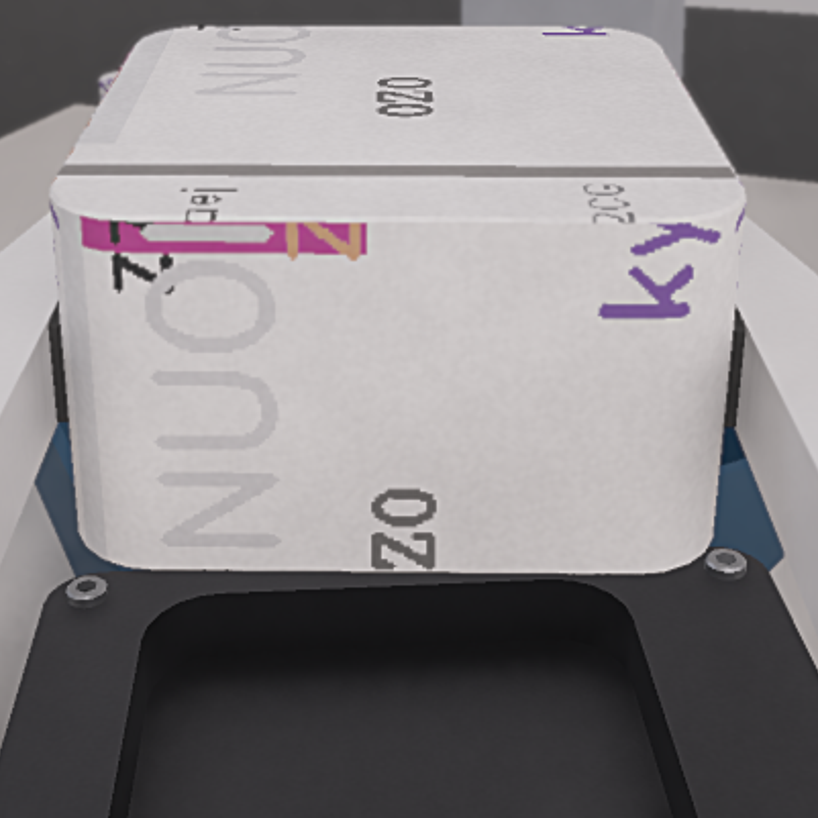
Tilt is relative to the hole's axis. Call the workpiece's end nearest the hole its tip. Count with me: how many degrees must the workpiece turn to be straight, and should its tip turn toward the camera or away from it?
2 degrees, toward the camera.
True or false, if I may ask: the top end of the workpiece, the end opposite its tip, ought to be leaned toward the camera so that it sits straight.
False
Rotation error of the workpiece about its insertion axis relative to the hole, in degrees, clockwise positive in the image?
+3
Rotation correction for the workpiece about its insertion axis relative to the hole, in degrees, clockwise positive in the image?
-3
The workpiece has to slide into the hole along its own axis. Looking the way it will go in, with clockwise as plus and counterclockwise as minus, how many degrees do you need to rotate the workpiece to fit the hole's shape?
-3°
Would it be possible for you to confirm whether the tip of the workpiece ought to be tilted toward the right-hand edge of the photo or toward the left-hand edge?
It ought to be tilted toward the right-hand edge.
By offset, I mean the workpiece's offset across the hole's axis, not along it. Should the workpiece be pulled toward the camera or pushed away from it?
pulled
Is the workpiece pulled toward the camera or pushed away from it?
pushed
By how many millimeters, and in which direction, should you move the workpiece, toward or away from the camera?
6.1 mm toward the camera
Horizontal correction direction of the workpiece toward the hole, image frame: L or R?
L
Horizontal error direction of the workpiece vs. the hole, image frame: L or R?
R
